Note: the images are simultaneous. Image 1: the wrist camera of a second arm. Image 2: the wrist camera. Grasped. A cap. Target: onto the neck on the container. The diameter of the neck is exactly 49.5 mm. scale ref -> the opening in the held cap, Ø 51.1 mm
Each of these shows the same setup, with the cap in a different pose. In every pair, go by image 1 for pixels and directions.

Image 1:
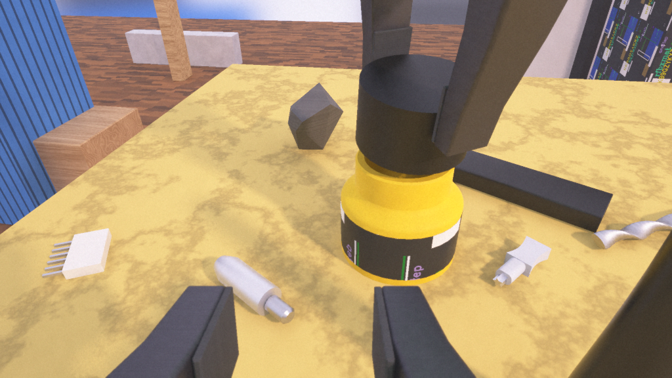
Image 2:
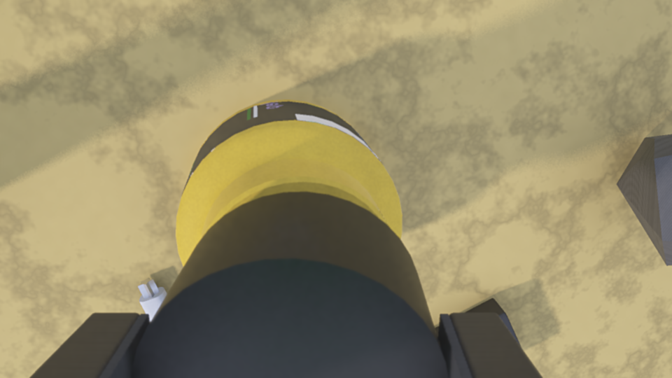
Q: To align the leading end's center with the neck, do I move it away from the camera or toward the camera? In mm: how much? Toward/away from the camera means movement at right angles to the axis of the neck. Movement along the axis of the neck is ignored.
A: 1 mm toward
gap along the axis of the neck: 9 mm

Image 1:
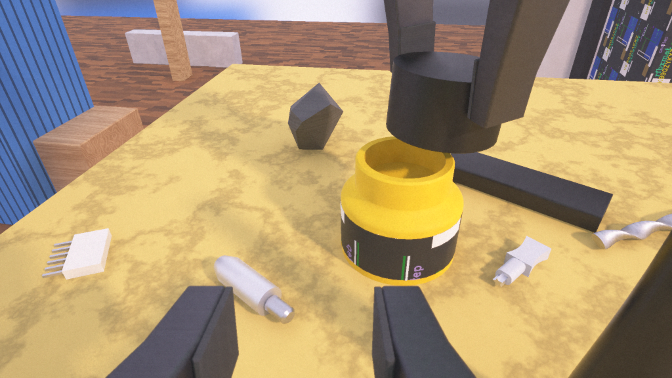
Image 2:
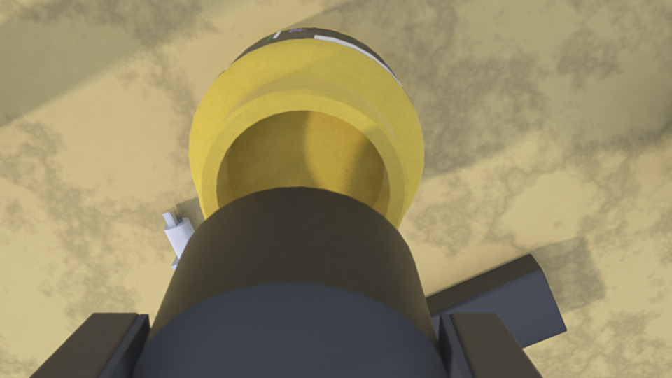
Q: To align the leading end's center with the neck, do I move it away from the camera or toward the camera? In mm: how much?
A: 10 mm toward
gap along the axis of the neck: 12 mm
